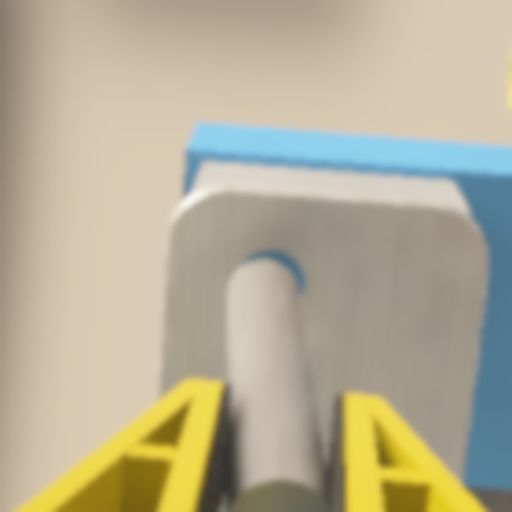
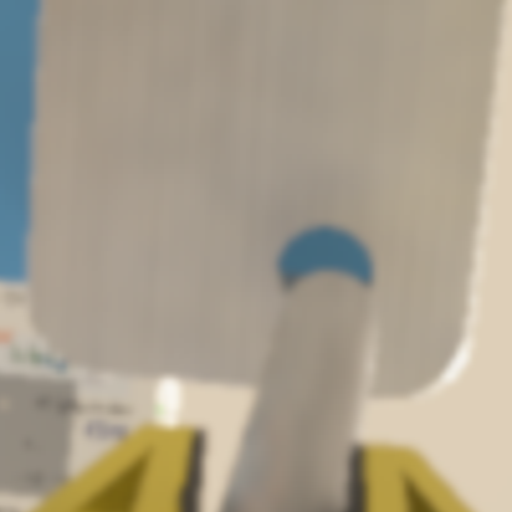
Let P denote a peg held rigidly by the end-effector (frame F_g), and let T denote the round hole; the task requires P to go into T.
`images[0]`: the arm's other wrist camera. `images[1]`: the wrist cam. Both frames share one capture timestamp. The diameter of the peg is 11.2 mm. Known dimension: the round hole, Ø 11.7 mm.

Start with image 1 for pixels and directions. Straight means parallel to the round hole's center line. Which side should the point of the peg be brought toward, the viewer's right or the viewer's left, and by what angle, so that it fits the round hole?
The viewer's right, 3°

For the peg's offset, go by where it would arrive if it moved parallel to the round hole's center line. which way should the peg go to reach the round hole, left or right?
right

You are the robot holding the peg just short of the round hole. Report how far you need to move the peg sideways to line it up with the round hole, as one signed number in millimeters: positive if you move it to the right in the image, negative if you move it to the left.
+1 mm

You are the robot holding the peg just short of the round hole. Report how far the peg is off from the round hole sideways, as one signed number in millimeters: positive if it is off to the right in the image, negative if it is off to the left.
-1 mm

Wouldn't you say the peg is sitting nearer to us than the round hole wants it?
Yes

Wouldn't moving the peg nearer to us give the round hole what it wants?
No
